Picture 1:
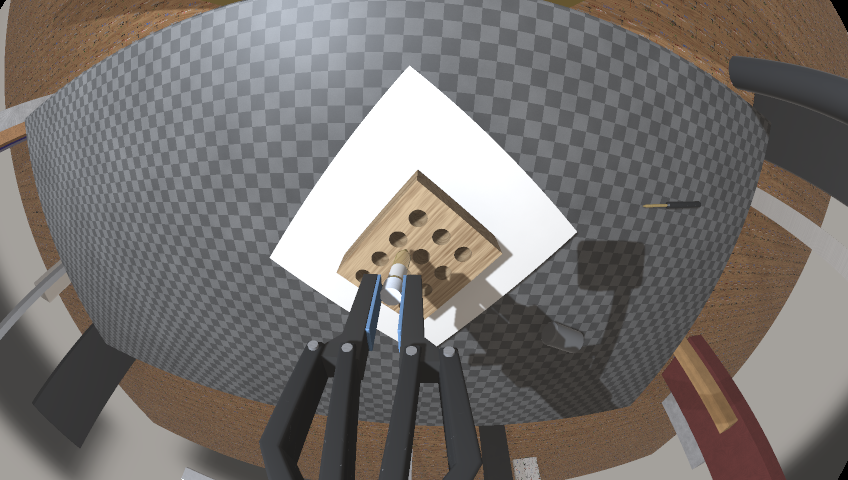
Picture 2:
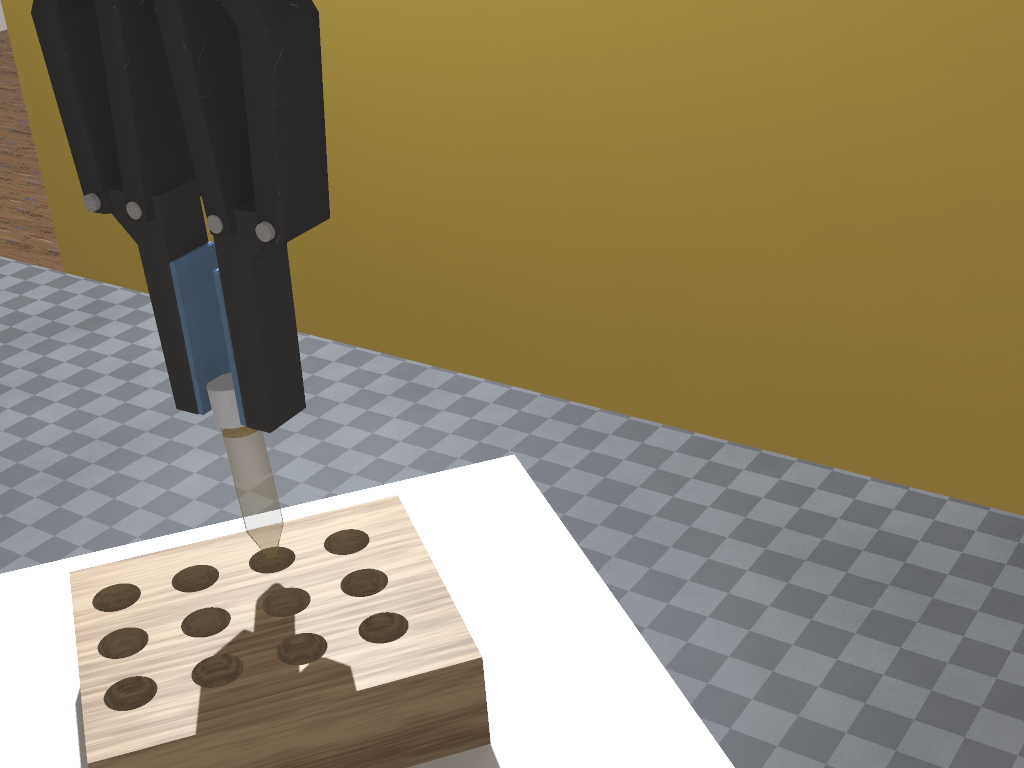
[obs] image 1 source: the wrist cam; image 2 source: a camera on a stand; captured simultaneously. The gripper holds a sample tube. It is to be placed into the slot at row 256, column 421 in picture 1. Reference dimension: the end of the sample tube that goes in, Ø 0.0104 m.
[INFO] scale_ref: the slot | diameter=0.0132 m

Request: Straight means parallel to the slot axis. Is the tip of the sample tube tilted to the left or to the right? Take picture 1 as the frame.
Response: The tip is tilted to the right.

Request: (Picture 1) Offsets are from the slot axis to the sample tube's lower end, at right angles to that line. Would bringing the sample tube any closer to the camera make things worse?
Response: Yes

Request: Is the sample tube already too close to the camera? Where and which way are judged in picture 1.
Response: Yes

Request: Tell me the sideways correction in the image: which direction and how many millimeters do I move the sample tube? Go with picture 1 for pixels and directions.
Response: Right, 11.6 mm
